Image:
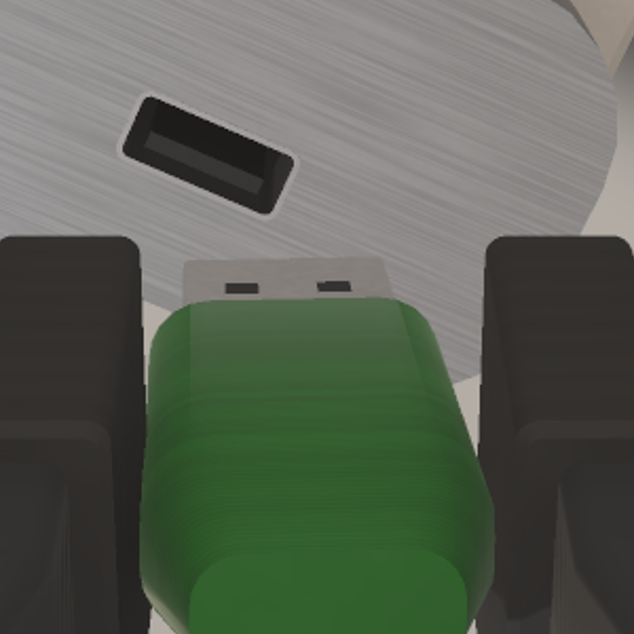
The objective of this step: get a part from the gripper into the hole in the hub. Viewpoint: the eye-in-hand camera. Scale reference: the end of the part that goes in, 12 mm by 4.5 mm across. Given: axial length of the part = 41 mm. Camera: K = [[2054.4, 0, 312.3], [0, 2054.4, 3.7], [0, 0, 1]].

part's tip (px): (283, 293)
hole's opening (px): (208, 156)
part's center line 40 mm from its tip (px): (327, 607)
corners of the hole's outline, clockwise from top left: (146, 93), (297, 158), (269, 217), (119, 153)
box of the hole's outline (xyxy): [119, 93, 297, 217]
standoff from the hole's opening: 36.0 mm
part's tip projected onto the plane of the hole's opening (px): (289, 127)
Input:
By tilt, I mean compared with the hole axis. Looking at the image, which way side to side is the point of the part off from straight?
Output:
Left
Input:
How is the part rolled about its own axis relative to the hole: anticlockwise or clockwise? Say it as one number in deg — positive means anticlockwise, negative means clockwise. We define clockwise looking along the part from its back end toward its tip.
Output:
24
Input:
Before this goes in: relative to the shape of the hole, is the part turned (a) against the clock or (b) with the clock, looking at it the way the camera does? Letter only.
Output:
a
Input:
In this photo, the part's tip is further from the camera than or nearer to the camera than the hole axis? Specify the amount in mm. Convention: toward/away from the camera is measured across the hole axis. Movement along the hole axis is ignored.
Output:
nearer, 2.9 mm
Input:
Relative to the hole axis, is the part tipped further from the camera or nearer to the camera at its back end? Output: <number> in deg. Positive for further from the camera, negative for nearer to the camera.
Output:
-2
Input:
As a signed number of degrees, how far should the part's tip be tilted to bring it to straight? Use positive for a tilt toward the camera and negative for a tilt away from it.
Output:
+2°
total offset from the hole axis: 6.7 mm
